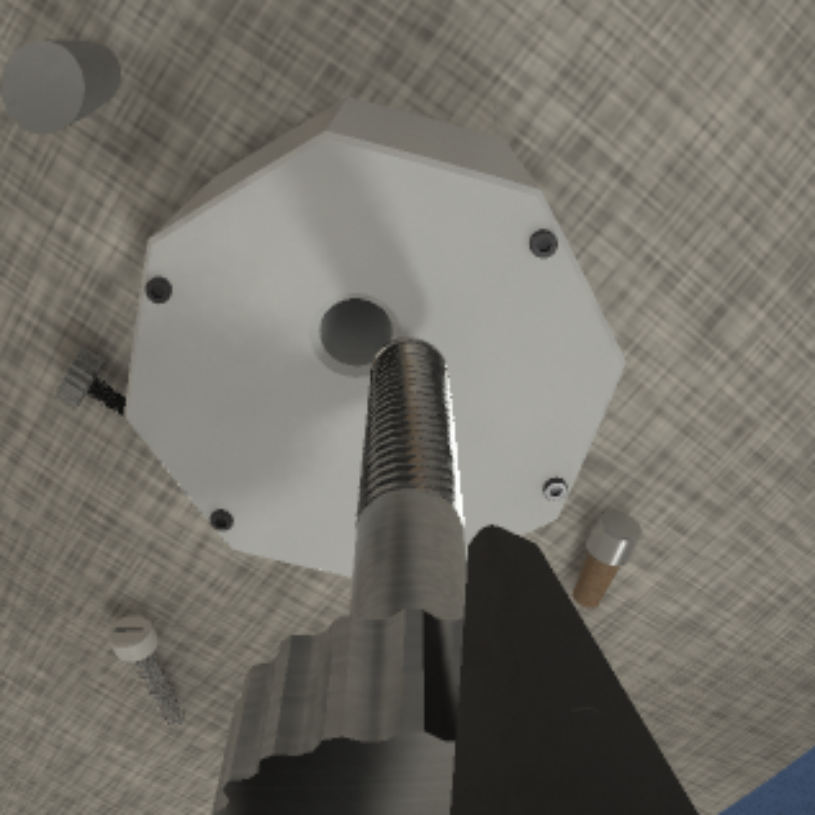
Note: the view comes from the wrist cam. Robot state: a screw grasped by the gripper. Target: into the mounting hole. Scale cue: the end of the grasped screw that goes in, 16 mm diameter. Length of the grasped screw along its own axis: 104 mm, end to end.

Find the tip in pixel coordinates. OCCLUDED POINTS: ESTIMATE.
(409, 371)

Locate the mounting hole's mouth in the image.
(355, 336)

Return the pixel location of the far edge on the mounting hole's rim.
(353, 369)

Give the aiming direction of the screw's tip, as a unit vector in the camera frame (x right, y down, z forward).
[0.01, -0.39, 0.92]

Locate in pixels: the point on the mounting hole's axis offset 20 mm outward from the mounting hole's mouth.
(349, 377)

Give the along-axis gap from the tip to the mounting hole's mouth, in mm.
13 mm

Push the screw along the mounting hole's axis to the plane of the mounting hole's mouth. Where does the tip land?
(408, 344)

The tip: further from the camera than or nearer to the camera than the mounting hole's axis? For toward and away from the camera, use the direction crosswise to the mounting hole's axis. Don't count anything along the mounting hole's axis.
further

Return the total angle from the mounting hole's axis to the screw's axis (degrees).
0 degrees
